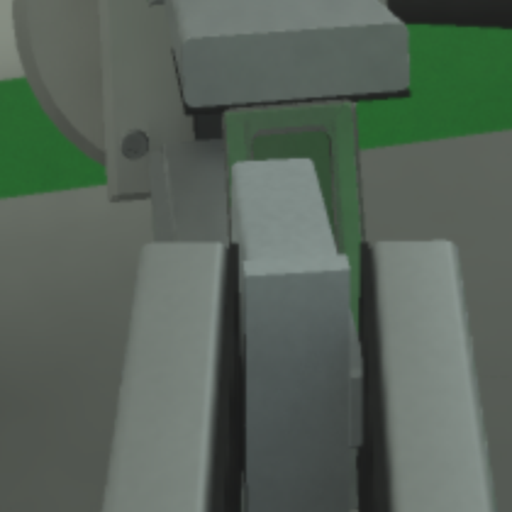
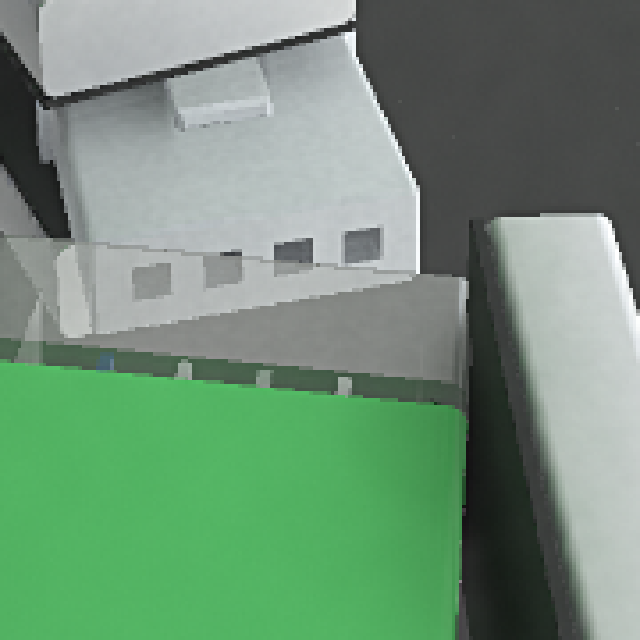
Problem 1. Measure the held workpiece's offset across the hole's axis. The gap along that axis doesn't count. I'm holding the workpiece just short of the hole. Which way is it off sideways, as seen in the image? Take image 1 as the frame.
Left.
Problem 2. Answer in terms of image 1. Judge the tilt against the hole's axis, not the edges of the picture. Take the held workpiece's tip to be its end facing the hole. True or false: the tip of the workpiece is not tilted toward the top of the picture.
False
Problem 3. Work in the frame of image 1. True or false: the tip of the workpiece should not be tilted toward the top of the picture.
True
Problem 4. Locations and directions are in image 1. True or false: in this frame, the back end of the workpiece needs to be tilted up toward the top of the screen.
True
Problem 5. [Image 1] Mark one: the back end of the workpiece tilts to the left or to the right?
right
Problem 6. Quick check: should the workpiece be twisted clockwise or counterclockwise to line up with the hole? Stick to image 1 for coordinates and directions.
counterclockwise
